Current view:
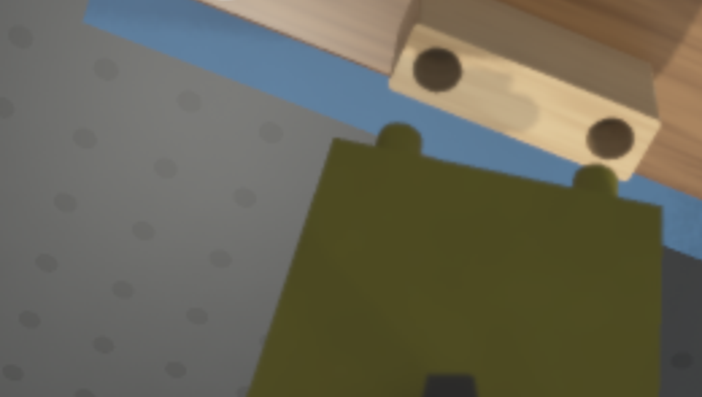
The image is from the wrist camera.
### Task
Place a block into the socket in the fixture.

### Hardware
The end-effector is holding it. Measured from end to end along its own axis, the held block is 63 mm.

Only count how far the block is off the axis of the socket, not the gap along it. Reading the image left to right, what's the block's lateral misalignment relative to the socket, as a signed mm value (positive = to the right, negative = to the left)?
-3.5 mm
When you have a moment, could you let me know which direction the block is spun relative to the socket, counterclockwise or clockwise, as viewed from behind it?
Counterclockwise
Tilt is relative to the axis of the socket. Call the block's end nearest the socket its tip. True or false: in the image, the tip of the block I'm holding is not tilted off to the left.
True
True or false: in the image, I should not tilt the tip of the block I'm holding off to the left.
False
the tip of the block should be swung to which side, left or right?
left
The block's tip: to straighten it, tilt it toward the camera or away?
Away, by 5.4°.
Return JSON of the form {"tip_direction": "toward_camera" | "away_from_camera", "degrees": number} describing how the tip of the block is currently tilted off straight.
{"tip_direction": "toward_camera", "degrees": 5.4}
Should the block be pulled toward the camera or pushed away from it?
pulled
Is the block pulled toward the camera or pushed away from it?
pushed
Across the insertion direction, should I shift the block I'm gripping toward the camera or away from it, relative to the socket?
I should shift it toward the camera.
